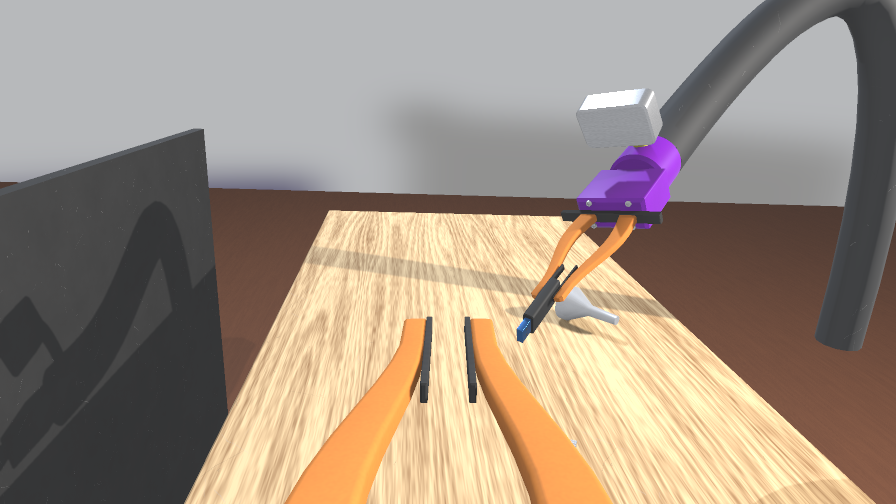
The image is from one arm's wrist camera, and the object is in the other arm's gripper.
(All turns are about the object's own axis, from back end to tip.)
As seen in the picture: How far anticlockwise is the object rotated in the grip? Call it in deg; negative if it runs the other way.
-18
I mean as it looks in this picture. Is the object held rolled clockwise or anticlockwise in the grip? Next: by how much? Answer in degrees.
18° clockwise
